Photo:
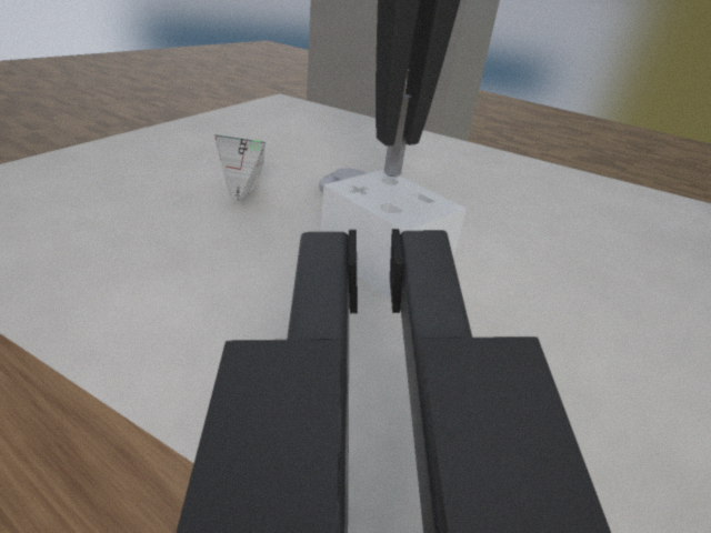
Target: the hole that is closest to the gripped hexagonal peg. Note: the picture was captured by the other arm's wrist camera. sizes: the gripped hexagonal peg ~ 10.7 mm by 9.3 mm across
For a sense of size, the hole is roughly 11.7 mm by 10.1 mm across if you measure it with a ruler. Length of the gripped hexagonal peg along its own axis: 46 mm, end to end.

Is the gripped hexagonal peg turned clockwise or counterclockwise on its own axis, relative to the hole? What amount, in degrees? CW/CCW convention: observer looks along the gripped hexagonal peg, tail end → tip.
Hard to tell from this view: probably between 26° clockwise and 4° counterclockwise. A closer look or another angle would help.

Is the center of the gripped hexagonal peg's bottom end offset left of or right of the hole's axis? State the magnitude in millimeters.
right, 1 mm

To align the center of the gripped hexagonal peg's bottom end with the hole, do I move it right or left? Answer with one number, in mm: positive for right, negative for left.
-1

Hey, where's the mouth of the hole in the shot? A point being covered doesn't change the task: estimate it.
(389, 181)

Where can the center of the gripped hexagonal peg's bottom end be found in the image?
(392, 174)

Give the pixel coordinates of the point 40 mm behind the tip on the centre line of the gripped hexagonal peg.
(402, 107)

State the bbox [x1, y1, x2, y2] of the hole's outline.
[381, 178, 398, 184]

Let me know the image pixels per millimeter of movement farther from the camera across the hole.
0.6

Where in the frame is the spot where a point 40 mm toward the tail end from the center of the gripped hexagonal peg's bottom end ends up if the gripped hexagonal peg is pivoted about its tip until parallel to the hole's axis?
(402, 107)

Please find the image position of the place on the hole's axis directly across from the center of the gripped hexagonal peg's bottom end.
(391, 174)

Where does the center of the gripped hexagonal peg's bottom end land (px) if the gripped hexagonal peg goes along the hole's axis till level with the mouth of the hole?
(391, 181)
